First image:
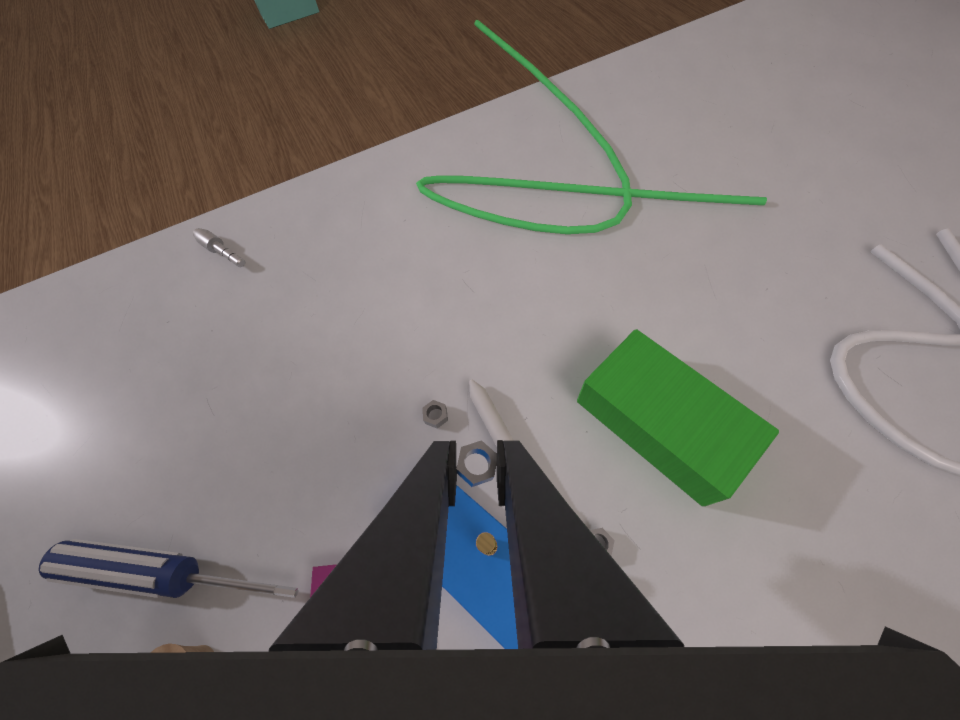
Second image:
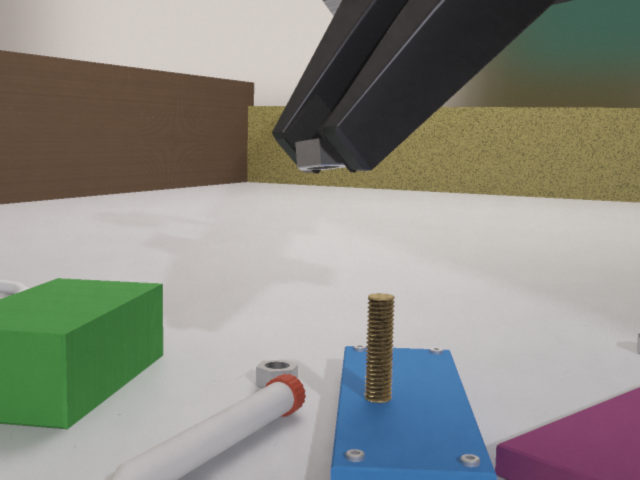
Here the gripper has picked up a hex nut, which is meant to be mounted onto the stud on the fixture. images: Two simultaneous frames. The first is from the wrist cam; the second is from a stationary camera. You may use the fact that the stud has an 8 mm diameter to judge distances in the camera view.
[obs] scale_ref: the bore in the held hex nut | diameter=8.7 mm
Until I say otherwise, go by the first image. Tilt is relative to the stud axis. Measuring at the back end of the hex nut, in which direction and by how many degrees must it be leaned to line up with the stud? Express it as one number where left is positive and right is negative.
+9°
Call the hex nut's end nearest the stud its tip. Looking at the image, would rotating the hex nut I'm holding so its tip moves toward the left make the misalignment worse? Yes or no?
Yes
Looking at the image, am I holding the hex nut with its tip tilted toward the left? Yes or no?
Yes
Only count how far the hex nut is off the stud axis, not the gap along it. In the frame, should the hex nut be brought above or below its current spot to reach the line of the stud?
Below
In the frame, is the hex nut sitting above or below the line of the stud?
Above
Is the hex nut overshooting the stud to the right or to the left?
left
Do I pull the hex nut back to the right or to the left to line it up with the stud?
right
